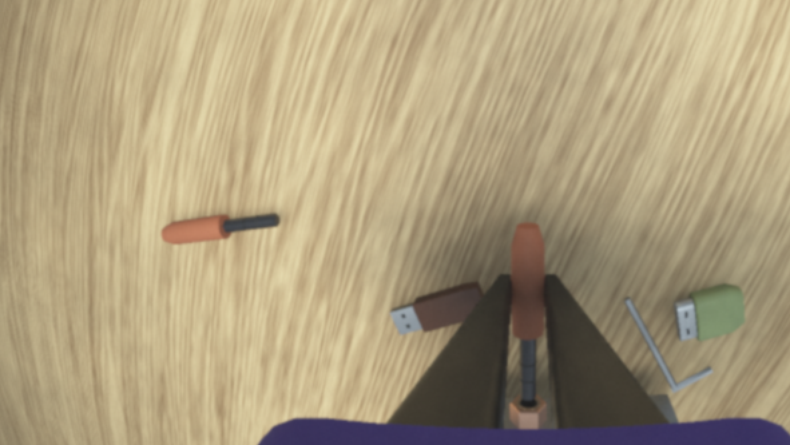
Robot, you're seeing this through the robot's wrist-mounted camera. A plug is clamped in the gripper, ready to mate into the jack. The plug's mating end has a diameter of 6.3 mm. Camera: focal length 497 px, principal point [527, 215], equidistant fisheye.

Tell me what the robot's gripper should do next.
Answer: It's lined up and straight, so guide it straight in.
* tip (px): [527, 397]
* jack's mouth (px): [528, 403]
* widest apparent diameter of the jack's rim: 18 px
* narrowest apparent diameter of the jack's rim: 11 px
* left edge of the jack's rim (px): [519, 402]
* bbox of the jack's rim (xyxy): [519, 397, 537, 408]
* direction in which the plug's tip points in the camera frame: [0.00, 0.96, 0.27]
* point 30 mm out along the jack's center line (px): [528, 338]
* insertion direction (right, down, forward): [0.00, 0.96, 0.27]
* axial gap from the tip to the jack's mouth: 2.7 mm
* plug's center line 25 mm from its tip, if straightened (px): [527, 343]
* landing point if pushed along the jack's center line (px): [527, 403]
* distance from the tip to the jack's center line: 0.2 mm
